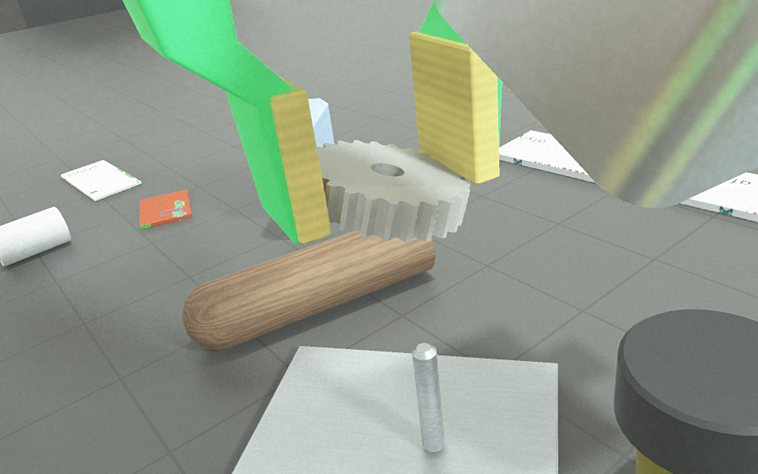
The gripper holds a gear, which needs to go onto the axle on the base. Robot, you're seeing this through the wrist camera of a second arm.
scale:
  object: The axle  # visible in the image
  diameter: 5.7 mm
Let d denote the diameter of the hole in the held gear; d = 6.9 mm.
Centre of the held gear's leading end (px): [381, 203]
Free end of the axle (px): [423, 347]
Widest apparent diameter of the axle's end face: 14 px
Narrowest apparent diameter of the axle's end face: 9 px
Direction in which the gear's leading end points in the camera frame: [-0.17, 0.88, 0.44]
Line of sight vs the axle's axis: 51°
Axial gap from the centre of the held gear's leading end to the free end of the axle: 35.5 mm
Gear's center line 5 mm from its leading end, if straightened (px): [378, 181]
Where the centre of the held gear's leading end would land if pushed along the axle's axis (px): [398, 338]
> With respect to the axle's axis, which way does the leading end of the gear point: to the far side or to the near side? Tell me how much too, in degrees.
2° to the near side
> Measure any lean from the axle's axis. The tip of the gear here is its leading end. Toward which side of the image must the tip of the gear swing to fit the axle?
Right
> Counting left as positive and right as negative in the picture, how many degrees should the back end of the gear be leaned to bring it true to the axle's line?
16°
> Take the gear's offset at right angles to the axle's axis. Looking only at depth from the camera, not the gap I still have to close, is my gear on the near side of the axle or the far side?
It's on the far side.
